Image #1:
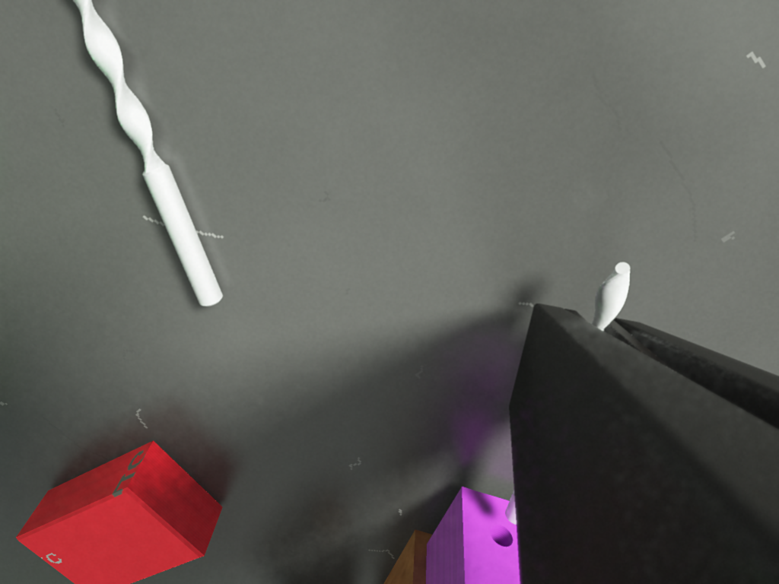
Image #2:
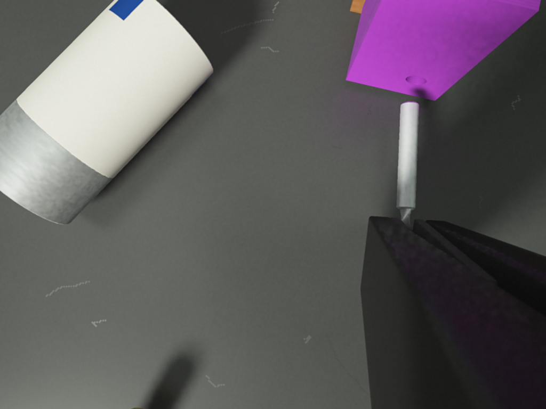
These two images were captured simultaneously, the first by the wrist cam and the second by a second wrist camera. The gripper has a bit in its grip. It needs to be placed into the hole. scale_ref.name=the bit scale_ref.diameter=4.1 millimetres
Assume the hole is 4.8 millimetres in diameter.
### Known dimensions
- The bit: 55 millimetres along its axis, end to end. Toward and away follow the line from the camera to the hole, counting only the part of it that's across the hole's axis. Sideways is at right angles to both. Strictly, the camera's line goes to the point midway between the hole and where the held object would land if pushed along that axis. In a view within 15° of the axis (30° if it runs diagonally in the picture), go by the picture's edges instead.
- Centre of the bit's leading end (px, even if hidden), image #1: (515, 516)
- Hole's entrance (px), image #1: (501, 535)
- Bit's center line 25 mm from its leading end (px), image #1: (556, 421)
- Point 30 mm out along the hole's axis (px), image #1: (576, 429)
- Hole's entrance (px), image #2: (416, 80)
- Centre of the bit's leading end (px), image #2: (409, 103)
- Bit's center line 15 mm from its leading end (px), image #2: (407, 166)
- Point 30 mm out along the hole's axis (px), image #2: (389, 204)
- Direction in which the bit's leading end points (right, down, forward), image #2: [0.07, -0.99, 0.10]
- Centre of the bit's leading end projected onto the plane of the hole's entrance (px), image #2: (414, 80)
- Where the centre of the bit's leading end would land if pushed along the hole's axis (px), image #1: (502, 535)
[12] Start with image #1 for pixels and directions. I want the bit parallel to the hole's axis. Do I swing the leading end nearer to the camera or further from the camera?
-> Nearer
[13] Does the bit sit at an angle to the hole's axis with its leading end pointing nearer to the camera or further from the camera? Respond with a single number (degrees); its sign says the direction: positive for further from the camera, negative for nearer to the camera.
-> 6
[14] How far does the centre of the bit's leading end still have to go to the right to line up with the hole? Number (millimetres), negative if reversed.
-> -0.1
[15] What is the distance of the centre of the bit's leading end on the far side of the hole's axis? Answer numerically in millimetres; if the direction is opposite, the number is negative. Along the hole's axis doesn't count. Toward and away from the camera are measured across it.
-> 0.3
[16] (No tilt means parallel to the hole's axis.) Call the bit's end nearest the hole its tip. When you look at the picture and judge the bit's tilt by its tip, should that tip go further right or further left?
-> The tip should go further left.
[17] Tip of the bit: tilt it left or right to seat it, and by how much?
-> Left by 8°
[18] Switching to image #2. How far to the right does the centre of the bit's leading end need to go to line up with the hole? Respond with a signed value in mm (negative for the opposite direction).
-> 0.2
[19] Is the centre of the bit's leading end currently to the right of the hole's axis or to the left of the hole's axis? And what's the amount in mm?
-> 0.2 mm left
